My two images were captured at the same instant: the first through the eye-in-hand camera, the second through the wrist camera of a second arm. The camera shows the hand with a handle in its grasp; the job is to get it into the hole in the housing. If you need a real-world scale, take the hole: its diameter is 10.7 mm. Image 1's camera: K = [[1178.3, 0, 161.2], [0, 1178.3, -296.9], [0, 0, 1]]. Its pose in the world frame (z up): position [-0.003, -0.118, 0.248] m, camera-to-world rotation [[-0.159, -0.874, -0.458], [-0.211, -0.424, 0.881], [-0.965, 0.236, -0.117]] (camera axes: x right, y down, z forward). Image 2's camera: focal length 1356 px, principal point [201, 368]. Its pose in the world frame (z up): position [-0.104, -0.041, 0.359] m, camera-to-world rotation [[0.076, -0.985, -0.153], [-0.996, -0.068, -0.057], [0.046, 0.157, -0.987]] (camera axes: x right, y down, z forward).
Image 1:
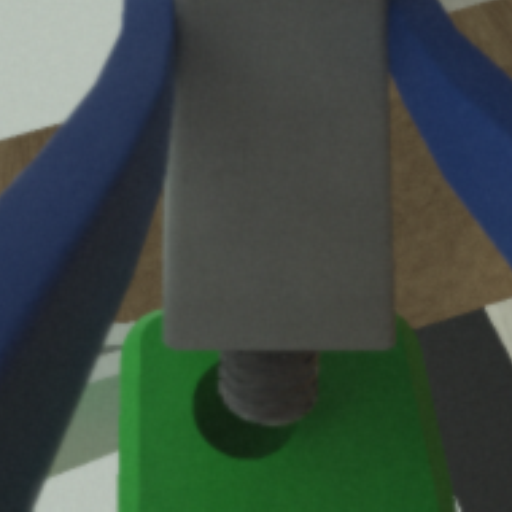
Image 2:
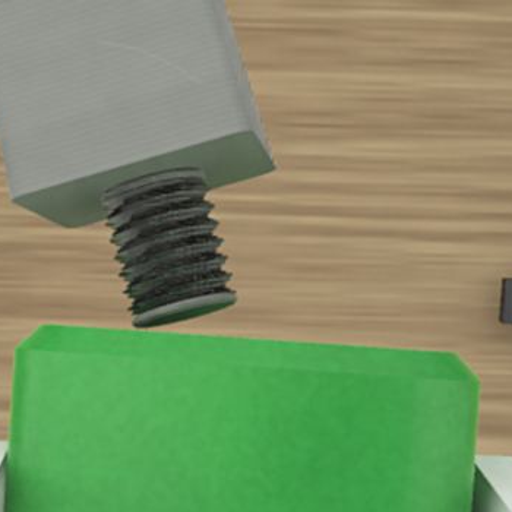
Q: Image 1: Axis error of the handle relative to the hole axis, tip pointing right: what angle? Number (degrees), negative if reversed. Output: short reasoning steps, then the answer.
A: Tip at [268, 391]
30 mm back along its center line: [272, 103]
If it were straight, that would be at [271, 172]
The difference has a component of 2.2 px right
At about 10.95 px/mm, that's 2.2 / 10.95 = 0.2 mm
Its tail end leans asin(0.2 / 30) = 0° that way
So: 0
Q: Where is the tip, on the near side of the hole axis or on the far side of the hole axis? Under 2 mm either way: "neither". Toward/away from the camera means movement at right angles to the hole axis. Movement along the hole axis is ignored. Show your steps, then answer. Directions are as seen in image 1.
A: Image 1: tip at [268, 391], hole at [245, 405]
Image 2: tip at [185, 315], hole at [183, 333]
Let g be the gap along the axis, d the offset away from image 1's camera, and s the offset to the right in image 1
s ≈ 2.3 mm
In image 1 it looks 1.2 mm out along the axis: 0.55 g + 0.84 d - 0.01 s = 1.2
In image 2 it looks 1.6 mm out along the axis: 1.0 g = 1.6
Solving: g = 1.6 mm, d = 0.4 mm
So: neither
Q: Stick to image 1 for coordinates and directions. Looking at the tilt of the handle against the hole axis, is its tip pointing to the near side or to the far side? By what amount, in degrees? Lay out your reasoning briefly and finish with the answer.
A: Tip at [268, 391]
30 mm back along its center line: [272, 103]
If it were straight, that would be at [271, 172]
The difference has a component of 82.0 px to the far side
At about 8.39 px/mm, that's 82.0 / 8.39 = 9.8 mm
Its tail end leans asin(9.8 / 30) = 19° that way, so its tip points to the near side
So: Near side, 19°
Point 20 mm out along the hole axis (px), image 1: [245, 267]
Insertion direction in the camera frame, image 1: [0.03, 0.90, 0.44]
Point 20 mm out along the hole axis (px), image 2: [199, 102]
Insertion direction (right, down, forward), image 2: [-0.07, 1.00, 0.03]
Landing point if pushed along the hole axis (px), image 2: [184, 333]
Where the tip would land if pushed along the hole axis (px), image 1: [268, 402]
